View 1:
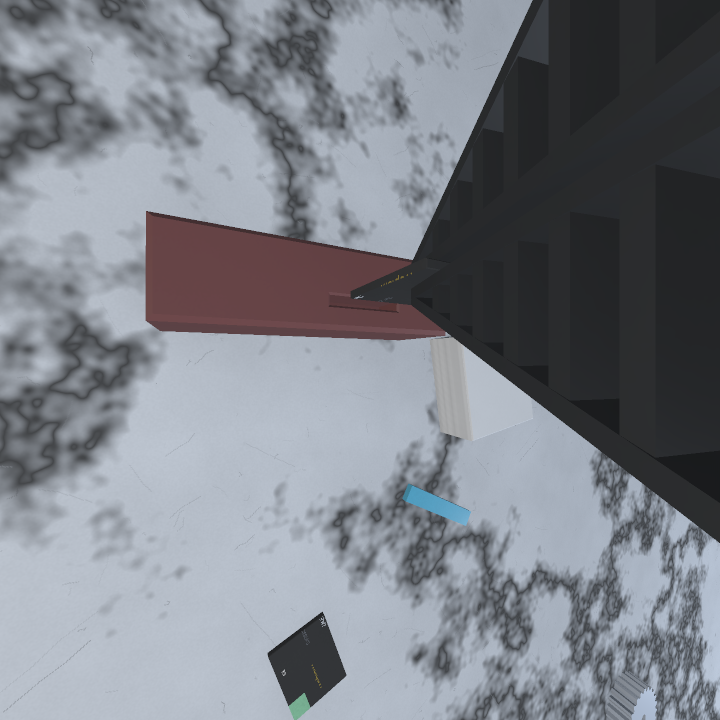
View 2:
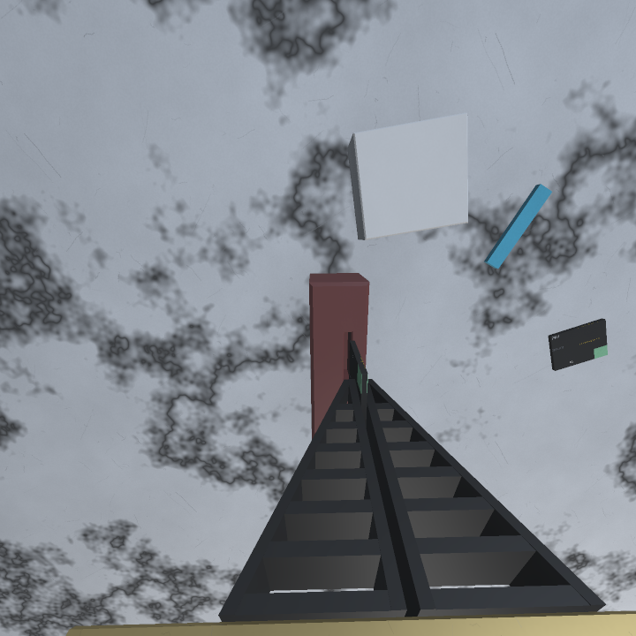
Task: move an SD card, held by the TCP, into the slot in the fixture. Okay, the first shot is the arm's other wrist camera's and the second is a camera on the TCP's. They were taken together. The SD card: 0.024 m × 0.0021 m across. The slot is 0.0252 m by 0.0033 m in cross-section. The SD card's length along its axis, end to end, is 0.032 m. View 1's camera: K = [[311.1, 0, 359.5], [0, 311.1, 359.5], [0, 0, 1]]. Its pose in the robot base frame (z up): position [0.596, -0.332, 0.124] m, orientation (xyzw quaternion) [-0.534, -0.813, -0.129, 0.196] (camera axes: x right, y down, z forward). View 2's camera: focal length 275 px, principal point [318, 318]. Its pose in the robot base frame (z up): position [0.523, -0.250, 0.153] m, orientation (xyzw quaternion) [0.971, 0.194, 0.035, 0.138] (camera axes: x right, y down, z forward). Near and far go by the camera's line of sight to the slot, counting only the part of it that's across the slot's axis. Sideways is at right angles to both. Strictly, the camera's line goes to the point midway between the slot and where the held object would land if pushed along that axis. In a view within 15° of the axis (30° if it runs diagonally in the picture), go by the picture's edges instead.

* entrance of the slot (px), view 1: [366, 303]
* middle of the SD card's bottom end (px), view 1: [385, 299]
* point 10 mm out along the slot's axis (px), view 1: [381, 297]
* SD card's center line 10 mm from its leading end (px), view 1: [406, 292]
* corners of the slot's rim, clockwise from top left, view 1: [330, 294], [397, 301], [397, 310], [330, 304]
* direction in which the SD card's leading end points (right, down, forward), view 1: [-0.48, 0.01, 0.88]
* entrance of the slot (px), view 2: [347, 357]
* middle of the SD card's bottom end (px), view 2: [351, 366]
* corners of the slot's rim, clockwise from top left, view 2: [344, 332], [351, 332], [350, 381], [343, 381]
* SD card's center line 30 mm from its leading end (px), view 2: [362, 404]
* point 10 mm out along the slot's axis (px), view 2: [350, 366]
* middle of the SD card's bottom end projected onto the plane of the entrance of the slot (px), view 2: [348, 355]
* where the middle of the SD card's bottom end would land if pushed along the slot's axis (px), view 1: [368, 304]

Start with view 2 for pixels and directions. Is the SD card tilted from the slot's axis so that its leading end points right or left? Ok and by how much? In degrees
0°

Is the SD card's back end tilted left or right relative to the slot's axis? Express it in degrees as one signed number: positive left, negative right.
0

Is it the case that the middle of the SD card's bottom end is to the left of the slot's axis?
no

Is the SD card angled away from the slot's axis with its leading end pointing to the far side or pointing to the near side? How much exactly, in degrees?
far side, 2°

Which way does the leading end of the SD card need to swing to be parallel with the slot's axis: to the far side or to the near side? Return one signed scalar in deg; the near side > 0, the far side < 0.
2
